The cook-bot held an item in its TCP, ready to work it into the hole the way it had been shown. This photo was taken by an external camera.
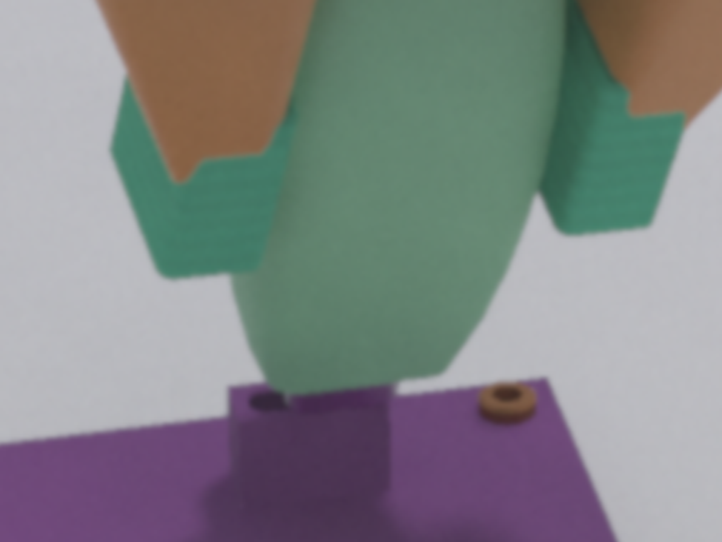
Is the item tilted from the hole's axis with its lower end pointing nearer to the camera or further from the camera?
further

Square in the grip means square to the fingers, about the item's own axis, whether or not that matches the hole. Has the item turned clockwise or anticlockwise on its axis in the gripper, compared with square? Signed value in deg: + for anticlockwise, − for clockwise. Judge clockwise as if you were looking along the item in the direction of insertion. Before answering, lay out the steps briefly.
Across its lower end, its midline runs from (288, 404) to (392, 392)
Square in the fingers, that would run from (288, 404) to (392, 392)
So it's rolled about 0°
Final answer: 0

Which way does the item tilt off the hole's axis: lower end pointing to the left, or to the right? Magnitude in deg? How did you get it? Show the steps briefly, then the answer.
Lower end at (340, 398)
30 mm back along its center line: (384, 152)
If it were straight, that would be at (333, 128)
The difference has a component of 49.5 px to the right
At about 10.66 px/mm, that's 49.5 / 10.66 = 4.6 mm
Its rear end leans asin(4.6 / 30) = 9° that way, so its lower end points to the left
Final answer: 9 degrees left

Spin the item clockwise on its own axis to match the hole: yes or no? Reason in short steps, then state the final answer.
Across its lower end, its midline runs from (288, 404) to (392, 392)
Matched to the hole, that would run from (286, 399) to (395, 397)
So it's rolled about 9° anticlockwise
Final answer: yes

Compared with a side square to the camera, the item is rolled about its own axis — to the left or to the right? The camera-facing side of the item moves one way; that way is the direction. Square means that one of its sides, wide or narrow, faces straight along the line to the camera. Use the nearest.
right

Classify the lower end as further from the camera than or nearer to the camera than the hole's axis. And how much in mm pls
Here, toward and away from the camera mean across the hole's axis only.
2.2 mm nearer

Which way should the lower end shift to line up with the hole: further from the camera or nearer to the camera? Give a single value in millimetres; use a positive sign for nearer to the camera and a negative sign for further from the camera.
-2.2
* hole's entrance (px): (307, 395)
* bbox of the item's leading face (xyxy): [286, 383, 394, 413]
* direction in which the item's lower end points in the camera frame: [-0.14, 0.72, 0.68]
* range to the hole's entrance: 46.3 cm
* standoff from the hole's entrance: 0.9 mm
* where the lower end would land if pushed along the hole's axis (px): (340, 406)
